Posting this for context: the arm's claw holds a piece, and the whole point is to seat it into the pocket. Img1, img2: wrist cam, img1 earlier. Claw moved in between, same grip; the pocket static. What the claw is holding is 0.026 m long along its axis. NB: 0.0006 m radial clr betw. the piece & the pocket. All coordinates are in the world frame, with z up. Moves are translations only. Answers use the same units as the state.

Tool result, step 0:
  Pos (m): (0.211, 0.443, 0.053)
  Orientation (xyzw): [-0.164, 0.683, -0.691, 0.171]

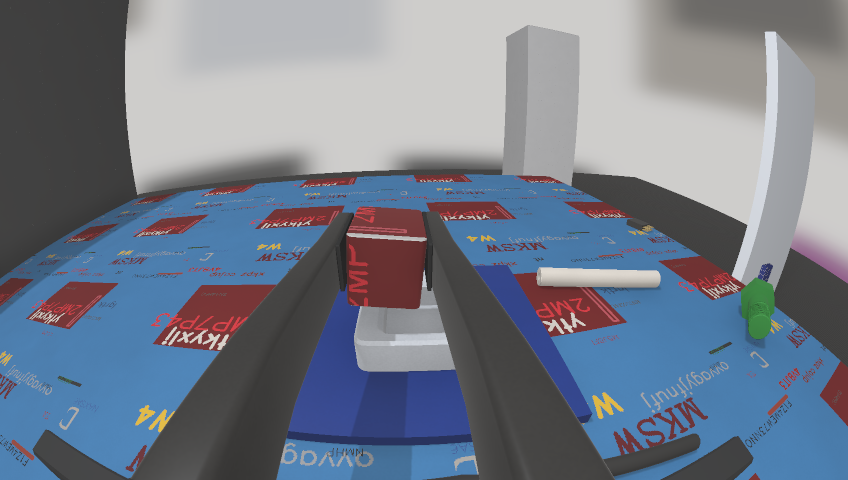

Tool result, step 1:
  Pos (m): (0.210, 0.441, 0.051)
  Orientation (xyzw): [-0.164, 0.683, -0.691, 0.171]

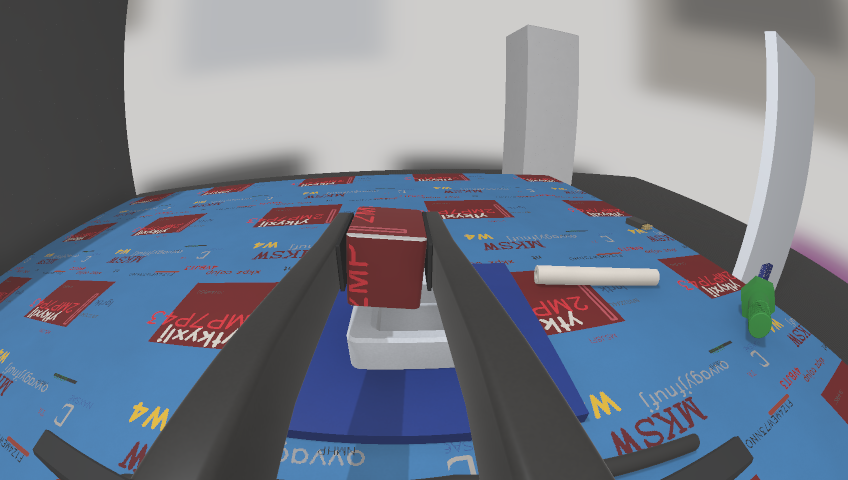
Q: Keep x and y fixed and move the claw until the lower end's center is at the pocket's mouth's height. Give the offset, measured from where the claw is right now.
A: (0.000, 0.000, -0.009)
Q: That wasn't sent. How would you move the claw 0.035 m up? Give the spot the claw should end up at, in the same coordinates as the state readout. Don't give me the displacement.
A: (0.210, 0.441, 0.086)
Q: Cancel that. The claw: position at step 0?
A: (0.211, 0.443, 0.053)
